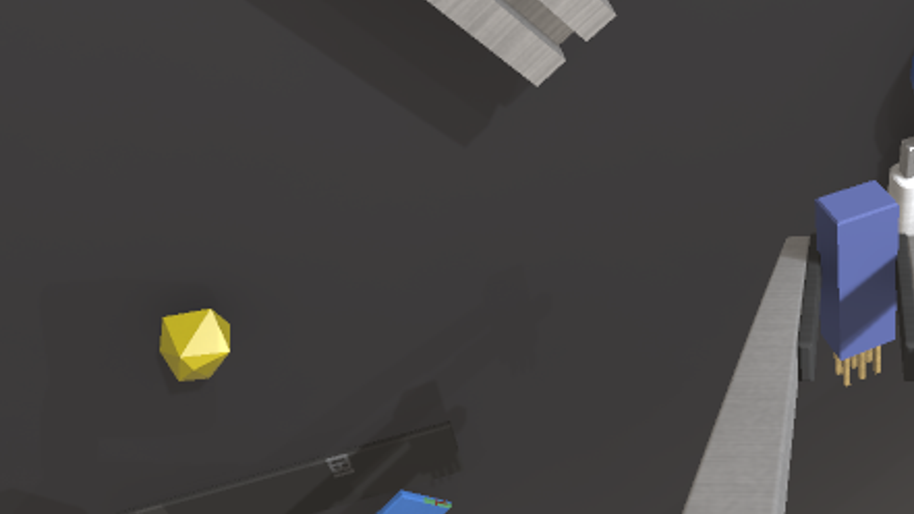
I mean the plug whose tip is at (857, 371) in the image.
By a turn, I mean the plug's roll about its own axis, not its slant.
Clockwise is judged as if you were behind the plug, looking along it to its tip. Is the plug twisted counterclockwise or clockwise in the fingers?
Counterclockwise
